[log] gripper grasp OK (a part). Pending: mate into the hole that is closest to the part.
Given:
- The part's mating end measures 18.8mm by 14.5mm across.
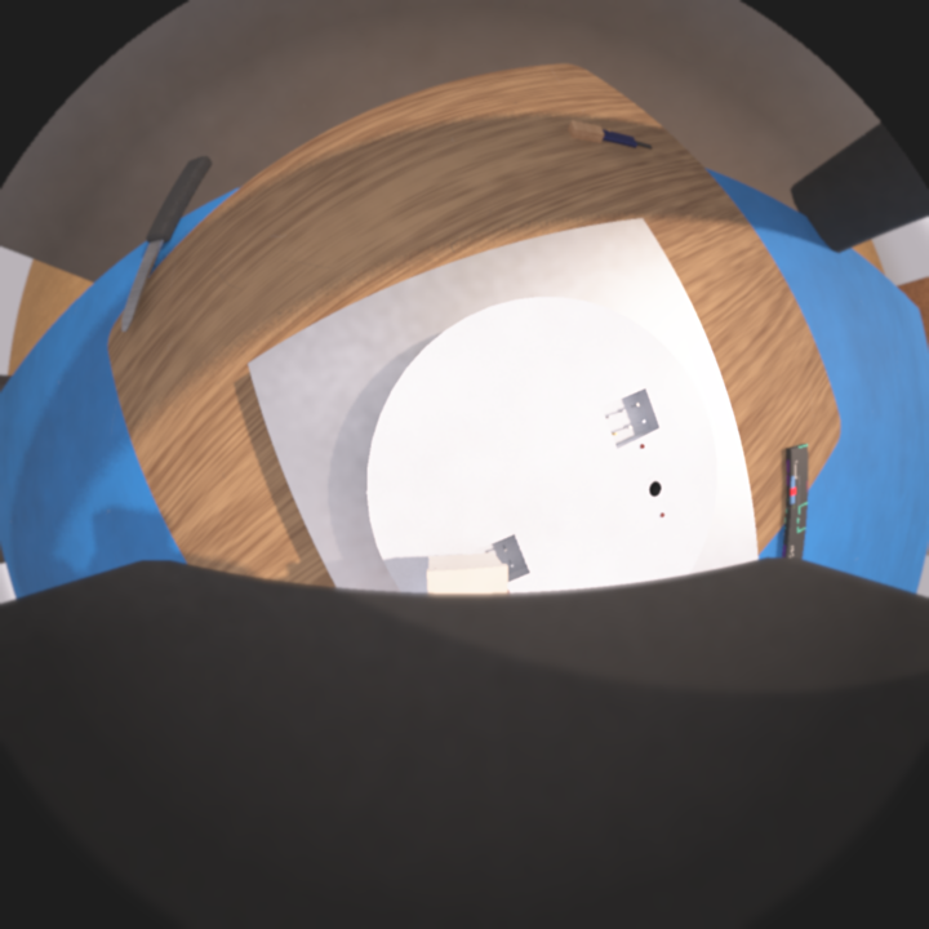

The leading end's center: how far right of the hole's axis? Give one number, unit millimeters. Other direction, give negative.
-10.7

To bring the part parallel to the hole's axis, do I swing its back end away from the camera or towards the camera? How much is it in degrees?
Away, 2°

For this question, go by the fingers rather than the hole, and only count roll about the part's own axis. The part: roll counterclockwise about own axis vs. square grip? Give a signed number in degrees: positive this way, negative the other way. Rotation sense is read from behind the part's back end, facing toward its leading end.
1

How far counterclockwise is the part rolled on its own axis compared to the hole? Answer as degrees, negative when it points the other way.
-22

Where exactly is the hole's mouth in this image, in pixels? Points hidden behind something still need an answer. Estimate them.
(495, 565)

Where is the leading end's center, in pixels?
(461, 577)

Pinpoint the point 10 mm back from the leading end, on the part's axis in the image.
(466, 589)

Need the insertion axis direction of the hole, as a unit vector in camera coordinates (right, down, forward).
[-0.01, -0.06, 1.00]

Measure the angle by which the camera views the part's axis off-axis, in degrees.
21°

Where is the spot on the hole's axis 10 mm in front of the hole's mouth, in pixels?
(498, 577)

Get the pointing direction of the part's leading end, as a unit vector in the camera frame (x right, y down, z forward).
[-0.13, 0.00, 0.99]

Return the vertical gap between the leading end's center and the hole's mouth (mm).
7.8 mm

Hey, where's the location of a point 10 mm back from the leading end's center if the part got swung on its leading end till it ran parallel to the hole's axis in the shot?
(461, 591)

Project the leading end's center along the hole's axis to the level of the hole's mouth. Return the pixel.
(461, 567)
